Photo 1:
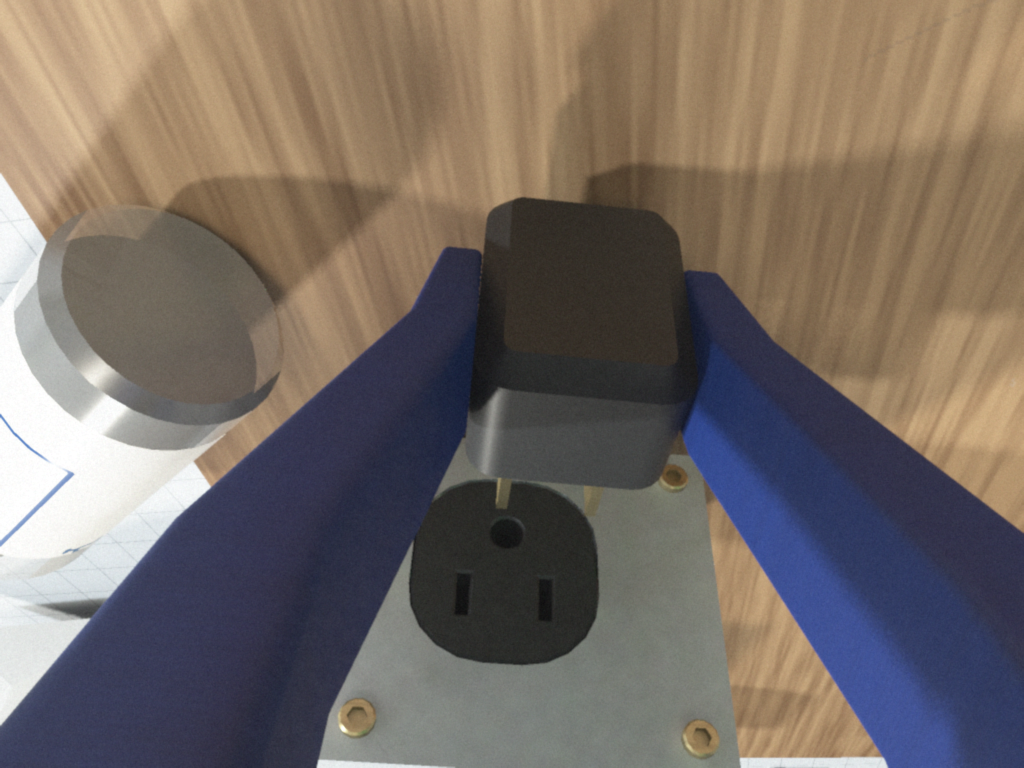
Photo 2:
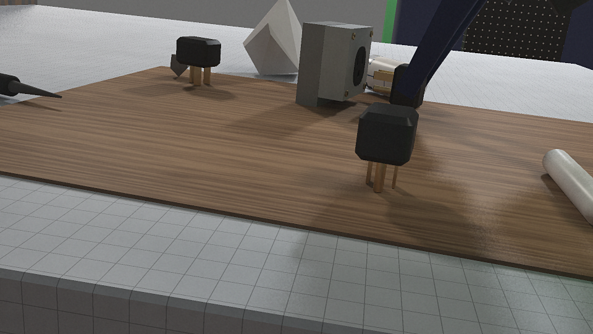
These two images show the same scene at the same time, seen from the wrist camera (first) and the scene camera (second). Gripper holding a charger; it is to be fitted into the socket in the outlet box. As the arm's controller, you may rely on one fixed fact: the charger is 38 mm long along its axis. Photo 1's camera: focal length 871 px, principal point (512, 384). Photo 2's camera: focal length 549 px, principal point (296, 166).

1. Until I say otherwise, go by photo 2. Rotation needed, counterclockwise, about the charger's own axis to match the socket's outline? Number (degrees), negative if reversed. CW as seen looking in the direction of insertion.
1

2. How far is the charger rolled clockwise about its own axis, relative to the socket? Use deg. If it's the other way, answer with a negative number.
1

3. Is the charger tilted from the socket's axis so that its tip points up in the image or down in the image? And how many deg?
Up, 1°

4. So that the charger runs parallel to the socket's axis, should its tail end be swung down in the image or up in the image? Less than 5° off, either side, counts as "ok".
ok

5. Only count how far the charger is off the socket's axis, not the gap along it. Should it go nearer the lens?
No

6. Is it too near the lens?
Yes

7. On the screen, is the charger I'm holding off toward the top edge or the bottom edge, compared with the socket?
bottom
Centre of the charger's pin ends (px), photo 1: (546, 466)
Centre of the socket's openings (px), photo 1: (505, 565)
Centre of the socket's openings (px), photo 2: (359, 66)
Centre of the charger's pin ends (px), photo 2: (374, 80)
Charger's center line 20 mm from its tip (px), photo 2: (399, 84)
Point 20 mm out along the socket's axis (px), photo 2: (383, 70)
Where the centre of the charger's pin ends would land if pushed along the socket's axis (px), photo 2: (356, 77)
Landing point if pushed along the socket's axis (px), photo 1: (534, 519)

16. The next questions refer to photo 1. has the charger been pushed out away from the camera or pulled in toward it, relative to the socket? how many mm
pushed out away from the camera, 9.1 mm

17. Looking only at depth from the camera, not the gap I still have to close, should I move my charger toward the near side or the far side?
Toward the near side.

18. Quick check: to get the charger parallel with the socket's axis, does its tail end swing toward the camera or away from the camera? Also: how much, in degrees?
Toward, 1°
